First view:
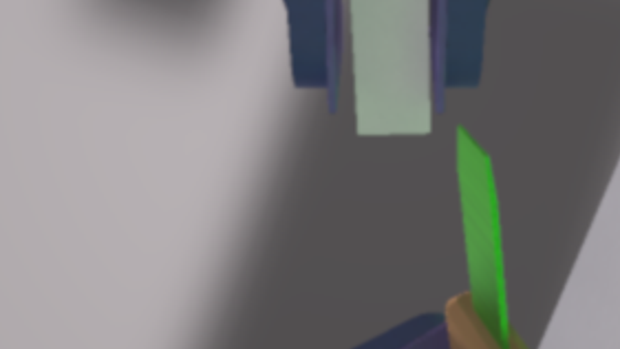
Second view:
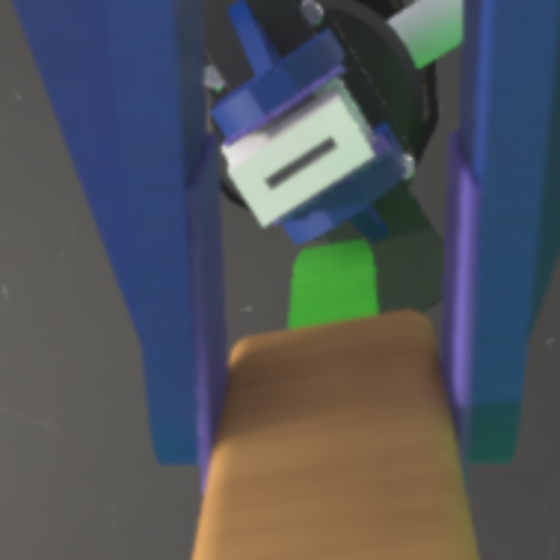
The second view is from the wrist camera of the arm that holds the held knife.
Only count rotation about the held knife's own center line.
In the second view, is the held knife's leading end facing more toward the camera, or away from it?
away

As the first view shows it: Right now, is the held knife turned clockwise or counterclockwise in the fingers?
clockwise
